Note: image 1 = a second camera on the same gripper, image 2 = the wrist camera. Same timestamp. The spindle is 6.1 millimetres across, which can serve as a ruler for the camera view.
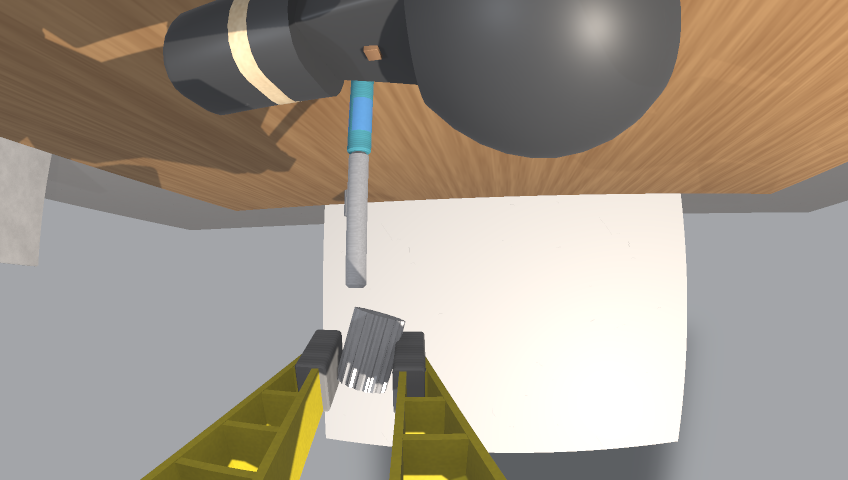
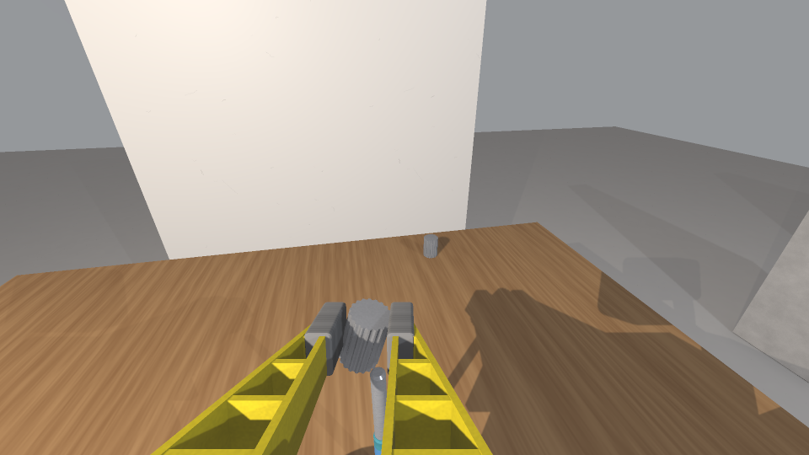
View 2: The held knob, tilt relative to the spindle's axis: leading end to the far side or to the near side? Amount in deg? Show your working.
Leading end at [358, 355]
20 mm back along its center line: [370, 317]
If it were straight, that would be at [354, 315]
The difference has a component of 2.3 px to the near side
At about 2.0 px/mm, that's 2.3 / 2.0 = 1.2 mm
Its tail end leans asin(1.2 / 20) = 3° that way, so its leading end points to the far side
Answer: far side, 3 degrees
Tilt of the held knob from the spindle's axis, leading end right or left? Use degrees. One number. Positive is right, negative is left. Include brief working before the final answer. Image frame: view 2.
Leading end at [358, 355]
20 mm back along its center line: [370, 317]
If it were straight, that would be at [354, 315]
The difference has a component of 15.4 px right
At about 2.92 px/mm, that's 15.4 / 2.92 = 5.3 mm
Its tail end leans asin(5.3 / 20) = 15° that way, so its leading end points left
Answer: -15
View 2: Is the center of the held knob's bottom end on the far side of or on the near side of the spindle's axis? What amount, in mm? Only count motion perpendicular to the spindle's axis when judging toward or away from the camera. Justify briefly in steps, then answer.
View 2: leading end at [358, 355], spindle at [377, 372]
View 1: leading end at [380, 314], spindle at [355, 288]
Let g be the gap along the axis, d the offset away from view 2's camera, and s the offset to the right in view 2
s ≈ -6.6 mm
In view 2 it looks 6.3 mm out along the axis: 0.62 g + 0.78 d + 0.03 s = 6.3
In view 1 it looks 7.5 mm out along the axis: 1.0 g = 7.5
Solving: g = 7.5 mm, d = 2.4 mm
Answer: far side, 2.4 mm
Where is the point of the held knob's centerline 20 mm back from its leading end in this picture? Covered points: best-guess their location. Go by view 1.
[362, 379]
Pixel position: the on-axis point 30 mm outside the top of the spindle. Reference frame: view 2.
[374, 311]
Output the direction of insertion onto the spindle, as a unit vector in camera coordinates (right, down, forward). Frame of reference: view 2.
[0.00, 0.89, 0.45]
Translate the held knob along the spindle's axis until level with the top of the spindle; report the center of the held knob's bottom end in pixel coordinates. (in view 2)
[360, 369]
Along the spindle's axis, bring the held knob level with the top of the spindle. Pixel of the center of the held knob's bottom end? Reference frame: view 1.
[380, 288]
